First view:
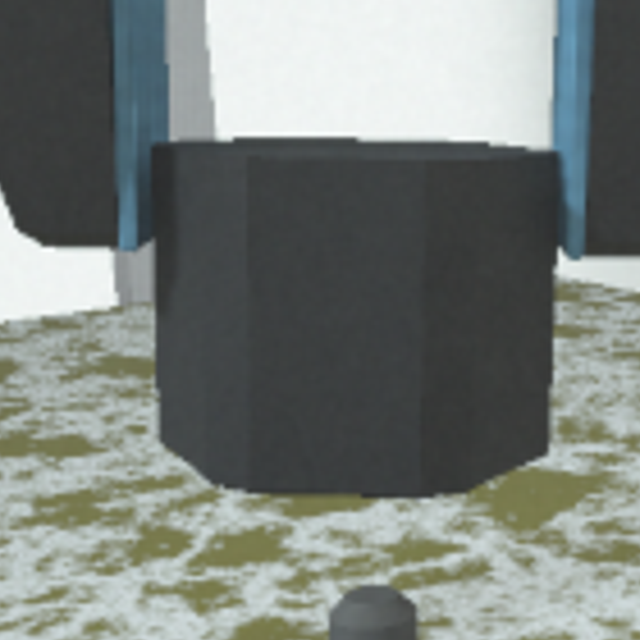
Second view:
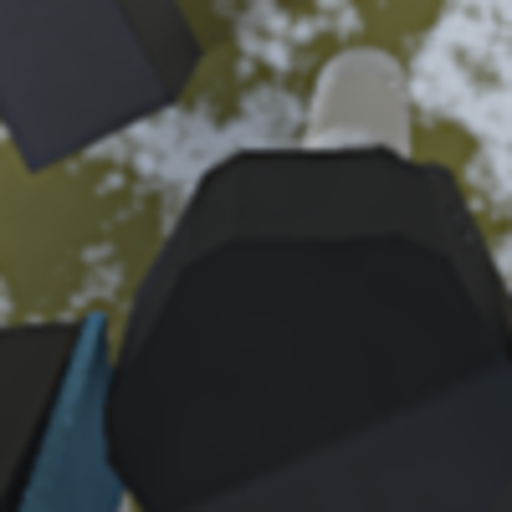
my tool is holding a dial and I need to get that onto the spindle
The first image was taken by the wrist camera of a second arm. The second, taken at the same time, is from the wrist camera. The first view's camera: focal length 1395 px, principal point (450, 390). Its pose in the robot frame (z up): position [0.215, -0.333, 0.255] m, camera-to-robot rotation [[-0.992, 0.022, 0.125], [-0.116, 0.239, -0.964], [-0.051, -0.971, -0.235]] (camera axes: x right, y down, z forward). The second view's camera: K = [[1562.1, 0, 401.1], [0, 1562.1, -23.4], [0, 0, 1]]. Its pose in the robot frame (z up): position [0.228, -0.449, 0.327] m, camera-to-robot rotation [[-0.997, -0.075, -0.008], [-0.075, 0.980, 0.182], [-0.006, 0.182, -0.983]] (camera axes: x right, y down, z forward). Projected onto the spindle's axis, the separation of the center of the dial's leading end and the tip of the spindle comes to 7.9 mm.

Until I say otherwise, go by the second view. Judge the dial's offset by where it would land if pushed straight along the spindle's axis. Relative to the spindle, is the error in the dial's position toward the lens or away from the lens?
Toward the lens
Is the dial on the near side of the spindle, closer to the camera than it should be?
Yes
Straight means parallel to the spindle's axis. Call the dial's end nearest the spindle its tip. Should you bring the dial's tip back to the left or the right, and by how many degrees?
The right, 4°
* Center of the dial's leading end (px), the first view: (355, 445)
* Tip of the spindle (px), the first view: (371, 594)
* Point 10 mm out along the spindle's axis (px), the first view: (359, 424)
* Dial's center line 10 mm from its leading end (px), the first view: (356, 275)
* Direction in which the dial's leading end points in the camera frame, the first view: [-0.02, 0.97, 0.22]
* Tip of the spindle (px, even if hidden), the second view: (334, 311)
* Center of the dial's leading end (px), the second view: (315, 304)
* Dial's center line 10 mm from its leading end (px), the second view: (318, 370)
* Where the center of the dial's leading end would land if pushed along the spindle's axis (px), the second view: (323, 261)
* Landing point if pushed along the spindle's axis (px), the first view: (364, 572)
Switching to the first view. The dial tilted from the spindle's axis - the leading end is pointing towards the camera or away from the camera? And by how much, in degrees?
0°
